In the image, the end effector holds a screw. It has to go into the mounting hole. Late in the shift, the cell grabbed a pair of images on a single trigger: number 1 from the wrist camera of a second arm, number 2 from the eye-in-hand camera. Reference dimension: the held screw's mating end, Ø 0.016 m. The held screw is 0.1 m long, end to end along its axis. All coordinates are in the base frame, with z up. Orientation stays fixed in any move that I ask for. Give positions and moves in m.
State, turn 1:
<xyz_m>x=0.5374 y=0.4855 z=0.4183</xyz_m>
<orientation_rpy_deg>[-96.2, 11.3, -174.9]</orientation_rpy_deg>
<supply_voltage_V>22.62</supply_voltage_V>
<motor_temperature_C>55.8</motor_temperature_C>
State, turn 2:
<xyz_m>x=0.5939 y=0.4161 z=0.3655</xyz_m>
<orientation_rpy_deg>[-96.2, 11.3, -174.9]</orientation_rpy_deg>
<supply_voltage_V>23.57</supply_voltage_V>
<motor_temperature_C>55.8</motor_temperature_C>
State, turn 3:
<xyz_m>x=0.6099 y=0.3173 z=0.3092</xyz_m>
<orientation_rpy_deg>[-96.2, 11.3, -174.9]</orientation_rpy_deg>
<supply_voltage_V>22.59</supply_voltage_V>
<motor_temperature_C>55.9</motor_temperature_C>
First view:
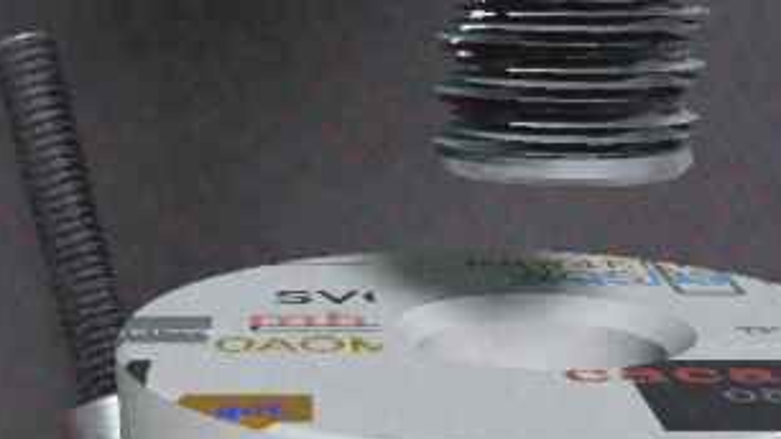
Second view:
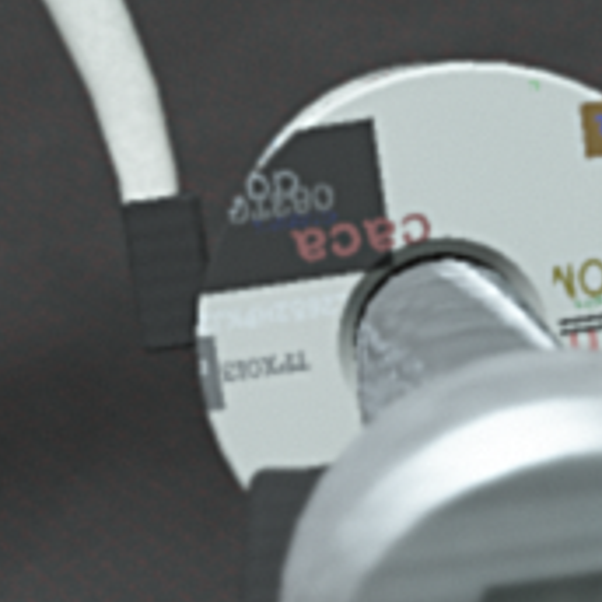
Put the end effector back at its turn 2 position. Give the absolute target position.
x=0.5939 y=0.4161 z=0.3655
